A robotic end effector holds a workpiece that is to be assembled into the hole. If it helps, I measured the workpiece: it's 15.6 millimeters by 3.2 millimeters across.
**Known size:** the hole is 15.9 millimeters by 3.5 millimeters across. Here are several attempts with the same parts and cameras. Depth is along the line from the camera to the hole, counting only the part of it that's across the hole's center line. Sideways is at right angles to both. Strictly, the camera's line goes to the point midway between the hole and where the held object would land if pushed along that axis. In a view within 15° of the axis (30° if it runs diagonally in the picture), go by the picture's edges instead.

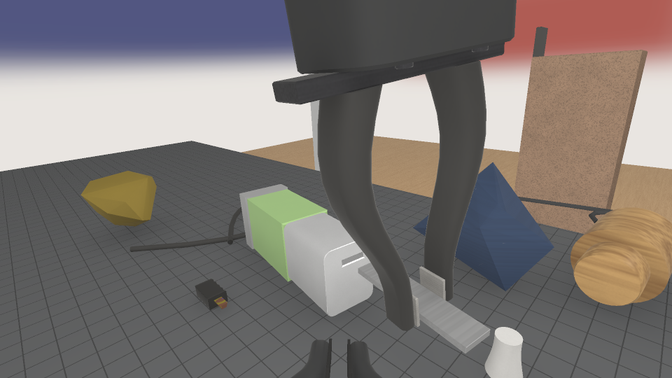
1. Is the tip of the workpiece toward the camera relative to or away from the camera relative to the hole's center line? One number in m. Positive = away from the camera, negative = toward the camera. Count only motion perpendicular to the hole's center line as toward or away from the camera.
-0.0020
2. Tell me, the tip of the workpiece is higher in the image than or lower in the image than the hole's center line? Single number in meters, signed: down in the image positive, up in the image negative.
-0.0017
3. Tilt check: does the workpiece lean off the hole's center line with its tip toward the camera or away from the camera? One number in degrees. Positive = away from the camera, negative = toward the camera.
0.8
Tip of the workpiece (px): (369, 265)
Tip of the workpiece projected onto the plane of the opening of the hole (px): (353, 255)

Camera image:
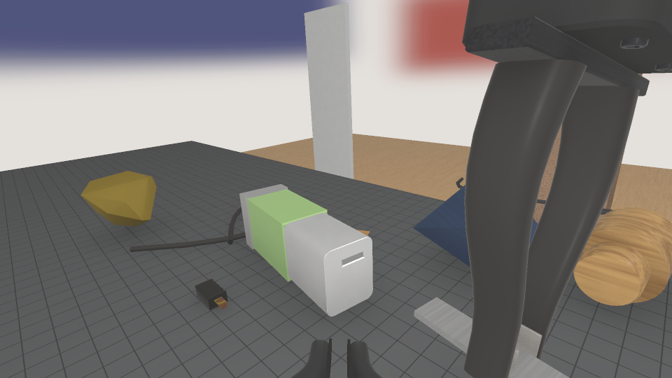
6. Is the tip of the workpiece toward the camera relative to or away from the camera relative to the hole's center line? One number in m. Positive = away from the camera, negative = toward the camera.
0.0001
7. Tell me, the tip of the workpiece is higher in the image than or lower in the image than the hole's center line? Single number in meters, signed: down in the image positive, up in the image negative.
0.0001
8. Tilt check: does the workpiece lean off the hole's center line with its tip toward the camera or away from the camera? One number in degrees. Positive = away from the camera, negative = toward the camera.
-0.2
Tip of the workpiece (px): (425, 306)
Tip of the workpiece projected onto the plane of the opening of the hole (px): (353, 259)

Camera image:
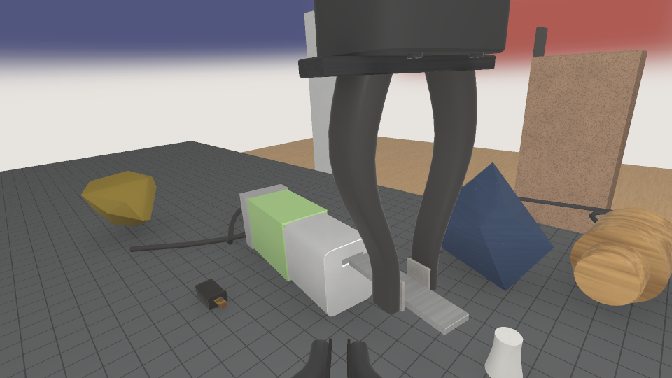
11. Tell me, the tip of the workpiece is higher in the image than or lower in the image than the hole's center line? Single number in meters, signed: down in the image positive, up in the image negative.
-0.0025
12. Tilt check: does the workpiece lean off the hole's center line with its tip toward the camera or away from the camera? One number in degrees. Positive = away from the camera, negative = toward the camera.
1.7
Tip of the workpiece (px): (359, 257)
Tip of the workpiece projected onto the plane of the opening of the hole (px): (355, 255)

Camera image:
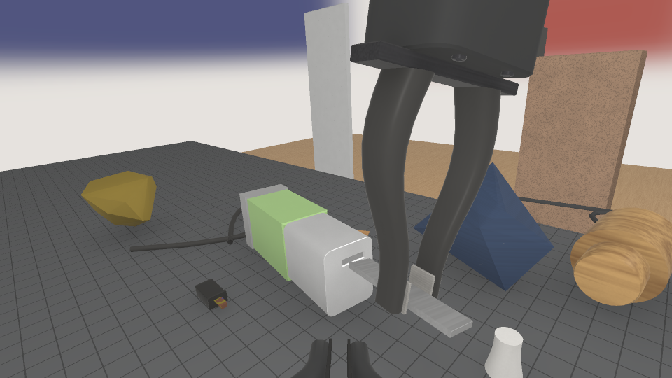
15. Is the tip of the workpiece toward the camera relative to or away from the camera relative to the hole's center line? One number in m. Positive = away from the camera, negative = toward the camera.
0.0000
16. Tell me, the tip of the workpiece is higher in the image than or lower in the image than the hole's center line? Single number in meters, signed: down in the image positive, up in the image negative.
0.0000
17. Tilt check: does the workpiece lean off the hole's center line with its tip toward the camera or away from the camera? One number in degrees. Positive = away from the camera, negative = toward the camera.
-0.3
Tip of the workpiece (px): (359, 262)
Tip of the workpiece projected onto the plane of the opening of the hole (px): (353, 259)

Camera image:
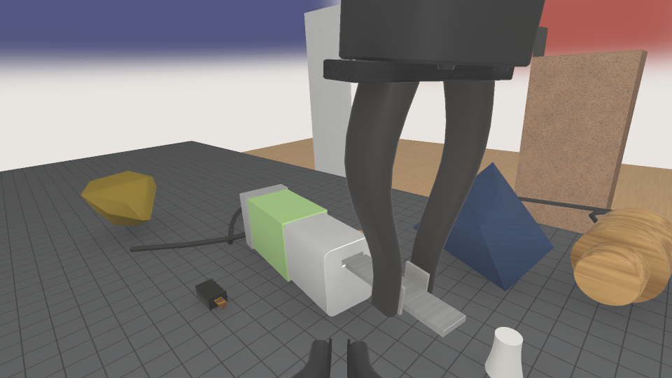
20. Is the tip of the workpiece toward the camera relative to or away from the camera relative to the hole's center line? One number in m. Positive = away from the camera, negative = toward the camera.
-0.0001
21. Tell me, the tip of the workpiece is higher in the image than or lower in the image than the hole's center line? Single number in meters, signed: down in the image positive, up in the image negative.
0.0001
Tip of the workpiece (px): (355, 260)
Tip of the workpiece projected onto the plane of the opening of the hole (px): (353, 259)

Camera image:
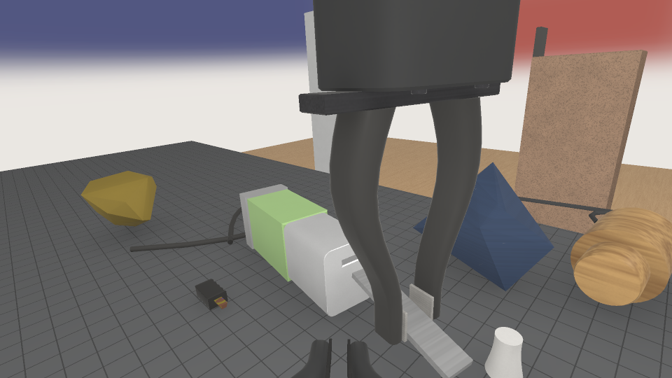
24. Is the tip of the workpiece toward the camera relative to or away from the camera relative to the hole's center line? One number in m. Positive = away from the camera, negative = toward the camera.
-0.0007
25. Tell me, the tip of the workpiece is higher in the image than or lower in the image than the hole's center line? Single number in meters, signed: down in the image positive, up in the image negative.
0.0024
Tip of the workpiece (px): (363, 270)
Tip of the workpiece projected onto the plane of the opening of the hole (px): (350, 262)

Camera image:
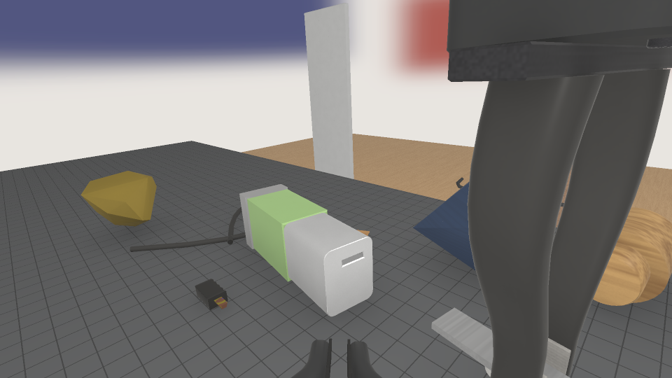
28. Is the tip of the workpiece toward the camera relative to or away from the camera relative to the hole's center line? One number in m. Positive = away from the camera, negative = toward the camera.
0.0000
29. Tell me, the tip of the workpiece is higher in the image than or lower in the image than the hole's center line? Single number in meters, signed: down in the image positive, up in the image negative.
0.0000
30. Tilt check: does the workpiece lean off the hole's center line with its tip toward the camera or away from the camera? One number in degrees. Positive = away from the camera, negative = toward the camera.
0.0
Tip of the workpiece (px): (442, 317)
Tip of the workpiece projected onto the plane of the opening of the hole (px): (353, 258)
